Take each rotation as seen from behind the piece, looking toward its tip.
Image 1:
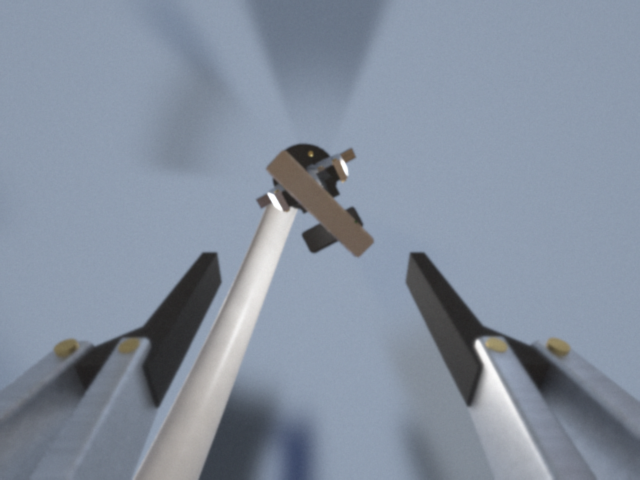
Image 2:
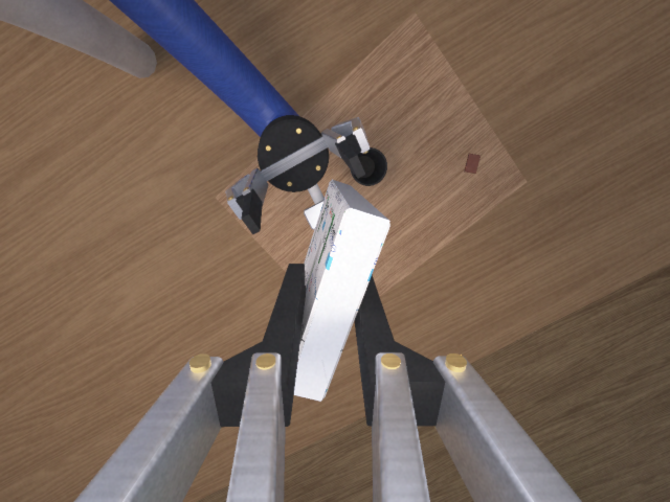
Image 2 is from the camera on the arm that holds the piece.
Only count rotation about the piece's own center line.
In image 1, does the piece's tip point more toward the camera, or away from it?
toward
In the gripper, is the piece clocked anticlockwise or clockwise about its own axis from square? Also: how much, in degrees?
18° clockwise
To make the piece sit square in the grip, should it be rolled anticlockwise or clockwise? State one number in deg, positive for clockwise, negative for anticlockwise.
-18
